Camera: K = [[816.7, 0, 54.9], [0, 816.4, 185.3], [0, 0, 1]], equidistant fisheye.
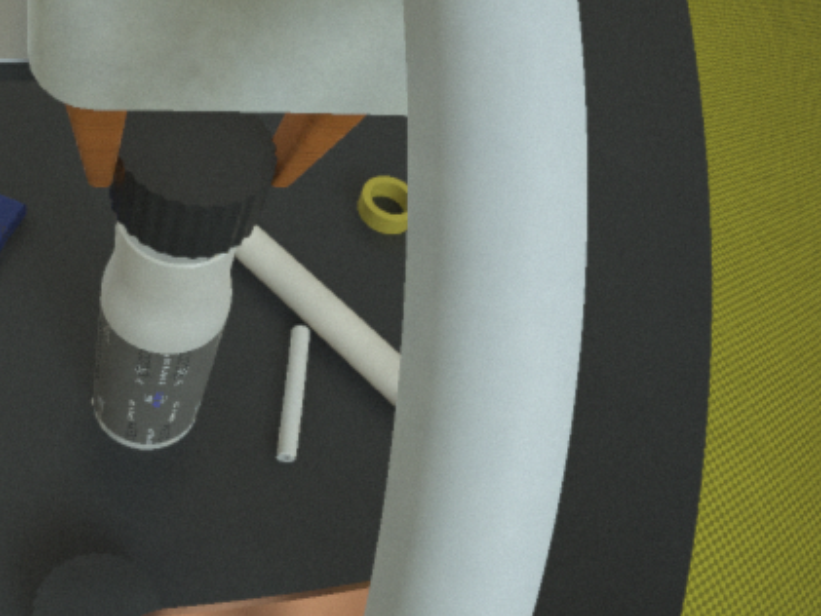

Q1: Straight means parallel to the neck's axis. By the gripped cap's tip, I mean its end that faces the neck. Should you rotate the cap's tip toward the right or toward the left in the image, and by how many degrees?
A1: Toward the right, 2°
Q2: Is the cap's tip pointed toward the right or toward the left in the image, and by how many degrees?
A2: Toward the left, 2°
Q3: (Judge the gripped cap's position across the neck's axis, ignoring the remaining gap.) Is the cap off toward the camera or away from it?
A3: toward
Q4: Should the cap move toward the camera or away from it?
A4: away
